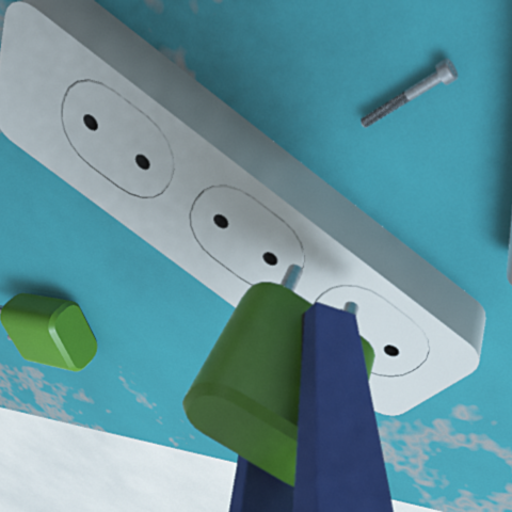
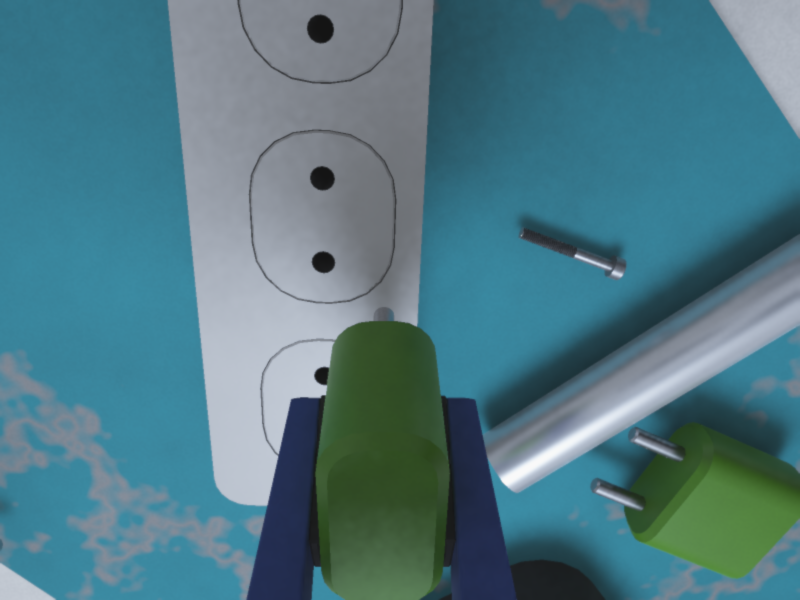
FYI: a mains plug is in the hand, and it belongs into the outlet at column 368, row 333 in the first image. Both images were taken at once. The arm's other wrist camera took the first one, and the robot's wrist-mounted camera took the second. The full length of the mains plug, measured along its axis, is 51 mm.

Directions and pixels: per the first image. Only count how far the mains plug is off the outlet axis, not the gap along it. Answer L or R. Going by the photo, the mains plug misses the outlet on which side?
L
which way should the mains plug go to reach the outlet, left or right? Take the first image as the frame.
right
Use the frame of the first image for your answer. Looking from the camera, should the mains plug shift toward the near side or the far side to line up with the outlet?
Far side
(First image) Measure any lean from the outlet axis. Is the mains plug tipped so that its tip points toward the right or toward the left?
Its tip points toward the left.
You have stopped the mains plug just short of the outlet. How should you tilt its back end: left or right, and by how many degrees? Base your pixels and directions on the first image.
Left, 5°
